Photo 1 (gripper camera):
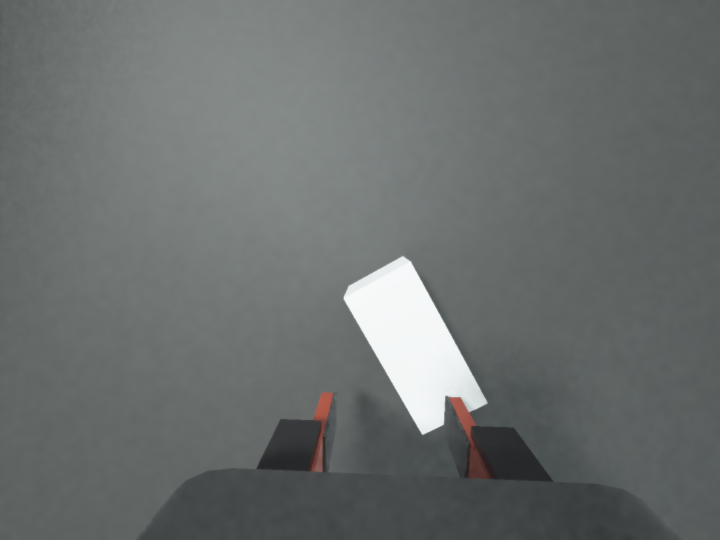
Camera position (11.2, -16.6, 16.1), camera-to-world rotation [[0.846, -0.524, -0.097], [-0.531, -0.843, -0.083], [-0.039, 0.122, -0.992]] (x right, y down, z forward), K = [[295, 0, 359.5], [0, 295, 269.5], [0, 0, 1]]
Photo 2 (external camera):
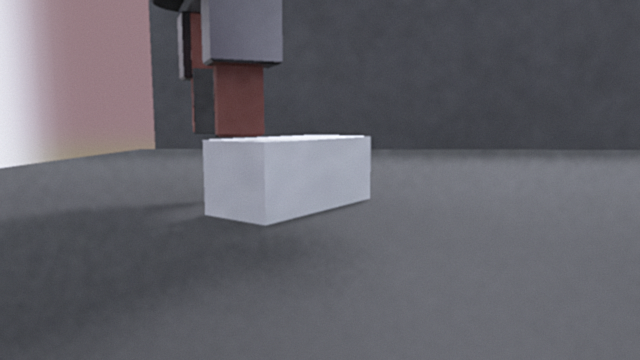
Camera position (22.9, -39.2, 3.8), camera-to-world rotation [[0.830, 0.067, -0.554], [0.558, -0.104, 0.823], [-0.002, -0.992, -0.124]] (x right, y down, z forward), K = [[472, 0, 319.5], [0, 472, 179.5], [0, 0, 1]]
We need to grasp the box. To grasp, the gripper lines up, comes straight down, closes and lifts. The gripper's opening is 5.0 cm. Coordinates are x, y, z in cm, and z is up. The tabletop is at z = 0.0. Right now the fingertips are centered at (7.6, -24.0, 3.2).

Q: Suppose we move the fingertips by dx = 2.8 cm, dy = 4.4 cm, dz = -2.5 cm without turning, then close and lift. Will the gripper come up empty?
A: No.

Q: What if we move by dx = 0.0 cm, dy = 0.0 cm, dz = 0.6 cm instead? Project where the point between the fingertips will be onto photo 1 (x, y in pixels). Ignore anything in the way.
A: (390, 419)

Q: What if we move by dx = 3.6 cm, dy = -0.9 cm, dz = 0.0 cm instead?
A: (467, 388)
